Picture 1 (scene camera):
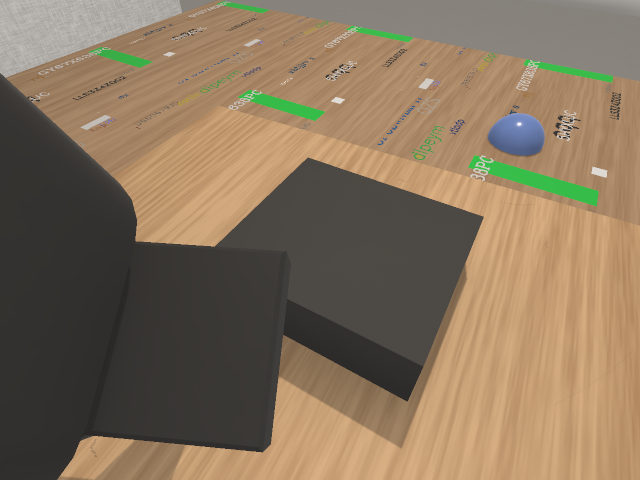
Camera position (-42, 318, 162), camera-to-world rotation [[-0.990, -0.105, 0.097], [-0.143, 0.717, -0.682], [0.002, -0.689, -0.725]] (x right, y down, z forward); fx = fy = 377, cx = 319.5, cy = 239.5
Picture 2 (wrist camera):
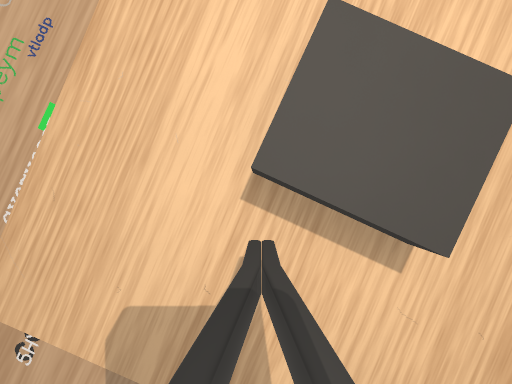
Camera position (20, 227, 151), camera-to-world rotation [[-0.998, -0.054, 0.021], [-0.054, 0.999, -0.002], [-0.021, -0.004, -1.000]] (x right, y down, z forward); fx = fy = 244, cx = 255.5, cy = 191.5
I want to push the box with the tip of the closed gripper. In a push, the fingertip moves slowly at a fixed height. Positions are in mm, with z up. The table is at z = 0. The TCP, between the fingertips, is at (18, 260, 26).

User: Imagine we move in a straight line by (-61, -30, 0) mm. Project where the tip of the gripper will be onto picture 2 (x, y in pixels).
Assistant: (384, 203)

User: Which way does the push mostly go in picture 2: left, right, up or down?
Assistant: right

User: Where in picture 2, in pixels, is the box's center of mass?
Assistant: (373, 134)

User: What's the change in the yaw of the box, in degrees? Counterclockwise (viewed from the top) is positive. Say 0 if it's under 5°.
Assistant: 19

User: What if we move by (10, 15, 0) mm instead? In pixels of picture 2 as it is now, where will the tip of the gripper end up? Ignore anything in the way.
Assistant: (240, 284)

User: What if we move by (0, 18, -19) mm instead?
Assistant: (259, 277)

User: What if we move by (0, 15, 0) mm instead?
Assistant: (259, 284)
